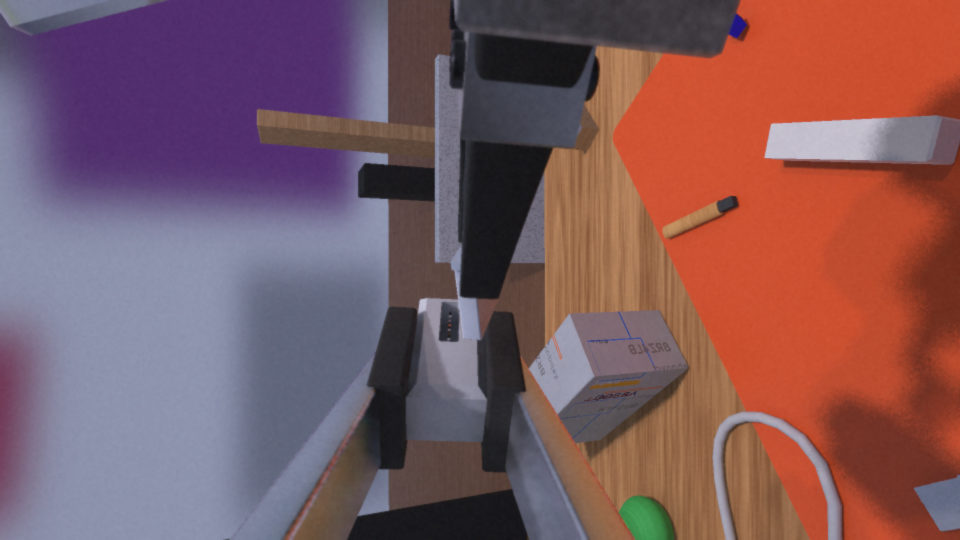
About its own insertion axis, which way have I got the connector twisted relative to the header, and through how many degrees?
Clockwise, through 16 degrees.

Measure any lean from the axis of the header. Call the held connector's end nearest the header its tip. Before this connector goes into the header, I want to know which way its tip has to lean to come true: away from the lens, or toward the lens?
Away from the lens

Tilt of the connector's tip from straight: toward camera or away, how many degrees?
Toward, 3°

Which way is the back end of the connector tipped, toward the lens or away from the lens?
Away from the lens

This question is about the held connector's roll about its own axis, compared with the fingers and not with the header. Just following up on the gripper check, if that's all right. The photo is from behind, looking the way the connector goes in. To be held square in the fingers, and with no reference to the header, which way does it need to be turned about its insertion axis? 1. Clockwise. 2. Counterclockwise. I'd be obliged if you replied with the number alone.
2

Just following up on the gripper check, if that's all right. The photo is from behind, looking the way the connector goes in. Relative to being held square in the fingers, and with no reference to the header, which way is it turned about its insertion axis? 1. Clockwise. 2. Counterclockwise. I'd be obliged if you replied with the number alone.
1

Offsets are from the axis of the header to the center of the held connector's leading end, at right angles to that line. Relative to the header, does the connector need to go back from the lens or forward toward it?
Back from the lens, 11.0 mm.

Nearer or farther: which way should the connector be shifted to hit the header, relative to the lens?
Farther

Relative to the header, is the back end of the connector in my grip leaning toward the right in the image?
No

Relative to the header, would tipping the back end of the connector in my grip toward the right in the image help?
Yes

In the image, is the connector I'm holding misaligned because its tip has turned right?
Yes

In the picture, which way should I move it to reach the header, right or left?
left

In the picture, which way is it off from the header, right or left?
right
